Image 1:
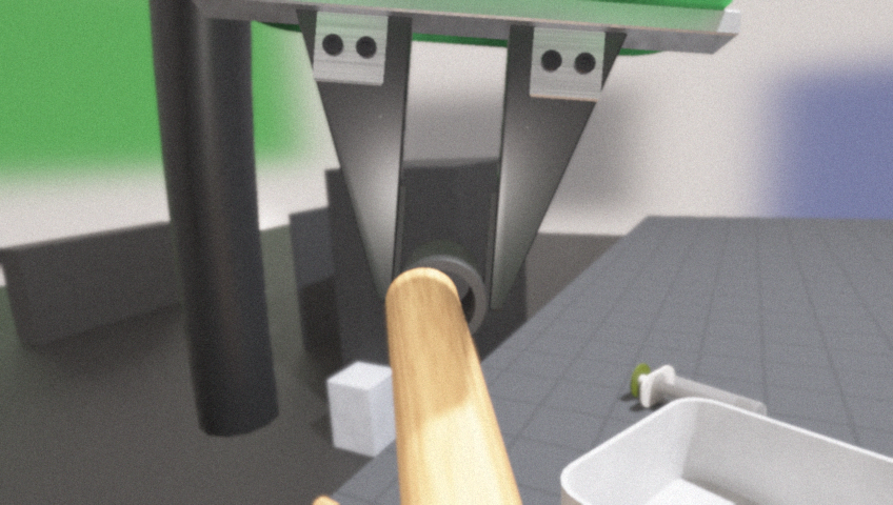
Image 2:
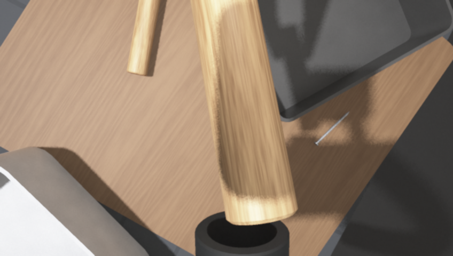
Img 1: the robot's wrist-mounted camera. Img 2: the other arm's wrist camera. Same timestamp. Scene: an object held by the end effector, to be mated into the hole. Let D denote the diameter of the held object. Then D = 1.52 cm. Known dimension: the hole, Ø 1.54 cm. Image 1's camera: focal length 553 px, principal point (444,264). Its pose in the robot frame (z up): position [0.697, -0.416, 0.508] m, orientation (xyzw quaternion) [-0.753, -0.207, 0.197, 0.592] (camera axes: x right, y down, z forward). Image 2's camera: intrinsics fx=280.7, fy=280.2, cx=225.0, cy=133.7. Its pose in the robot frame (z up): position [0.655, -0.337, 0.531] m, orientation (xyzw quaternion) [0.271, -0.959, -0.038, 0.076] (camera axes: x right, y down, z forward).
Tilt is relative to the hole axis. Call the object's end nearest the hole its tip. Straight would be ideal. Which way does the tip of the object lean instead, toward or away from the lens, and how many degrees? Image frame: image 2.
Toward the lens, 15°
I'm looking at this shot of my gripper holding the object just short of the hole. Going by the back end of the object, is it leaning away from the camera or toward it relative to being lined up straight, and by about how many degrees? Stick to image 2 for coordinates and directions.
Away from the camera, 15°
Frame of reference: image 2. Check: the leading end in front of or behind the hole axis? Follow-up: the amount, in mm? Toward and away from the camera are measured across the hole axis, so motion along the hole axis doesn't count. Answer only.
in front, 2 mm
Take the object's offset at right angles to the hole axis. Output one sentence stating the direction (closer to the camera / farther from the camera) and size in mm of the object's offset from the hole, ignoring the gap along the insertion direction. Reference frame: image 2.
The object is 2 mm closer to the camera.
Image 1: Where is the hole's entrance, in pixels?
(440,304)
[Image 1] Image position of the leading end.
(421,298)
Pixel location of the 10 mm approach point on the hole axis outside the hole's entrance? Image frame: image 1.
(440,316)
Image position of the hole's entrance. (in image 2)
(241,228)
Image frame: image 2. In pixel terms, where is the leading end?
(262,216)
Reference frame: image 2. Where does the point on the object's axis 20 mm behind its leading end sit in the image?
(245,124)
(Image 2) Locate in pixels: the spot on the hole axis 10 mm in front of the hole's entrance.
(241,184)
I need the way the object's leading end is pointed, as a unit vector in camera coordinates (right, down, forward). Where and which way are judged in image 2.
[0.17, 0.98, -0.12]
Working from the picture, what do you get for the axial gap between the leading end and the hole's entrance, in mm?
4 mm
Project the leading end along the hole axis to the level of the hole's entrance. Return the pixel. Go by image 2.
(262,232)
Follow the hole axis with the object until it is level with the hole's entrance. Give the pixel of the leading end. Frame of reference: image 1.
(422,294)
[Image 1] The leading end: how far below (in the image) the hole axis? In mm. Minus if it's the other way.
-2
